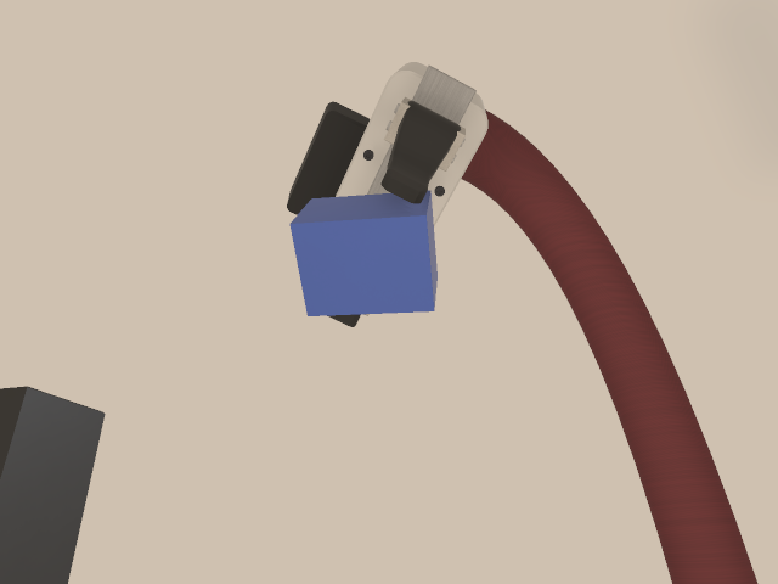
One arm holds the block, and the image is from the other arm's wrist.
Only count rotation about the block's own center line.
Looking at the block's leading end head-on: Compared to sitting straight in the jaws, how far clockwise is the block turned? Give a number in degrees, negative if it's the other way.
-32
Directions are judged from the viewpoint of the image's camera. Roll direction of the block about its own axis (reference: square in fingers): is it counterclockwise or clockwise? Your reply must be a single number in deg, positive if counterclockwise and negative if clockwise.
32
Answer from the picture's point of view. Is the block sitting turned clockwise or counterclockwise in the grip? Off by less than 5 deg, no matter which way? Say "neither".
Counterclockwise
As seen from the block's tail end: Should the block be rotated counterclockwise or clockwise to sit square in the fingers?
Counterclockwise
